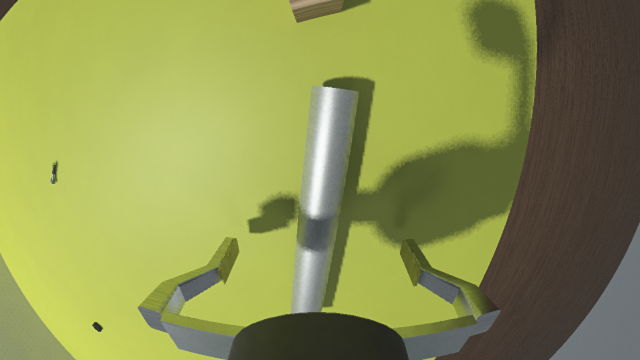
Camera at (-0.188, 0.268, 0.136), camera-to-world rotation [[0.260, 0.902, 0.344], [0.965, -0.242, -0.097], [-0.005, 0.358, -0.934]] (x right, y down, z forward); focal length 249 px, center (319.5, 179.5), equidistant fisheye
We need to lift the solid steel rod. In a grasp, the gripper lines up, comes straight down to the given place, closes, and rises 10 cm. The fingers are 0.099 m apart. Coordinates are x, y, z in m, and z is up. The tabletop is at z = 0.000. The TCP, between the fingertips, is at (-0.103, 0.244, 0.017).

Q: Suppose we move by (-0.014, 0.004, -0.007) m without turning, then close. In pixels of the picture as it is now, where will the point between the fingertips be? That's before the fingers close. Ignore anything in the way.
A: (319, 221)

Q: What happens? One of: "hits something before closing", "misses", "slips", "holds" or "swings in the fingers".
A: holds
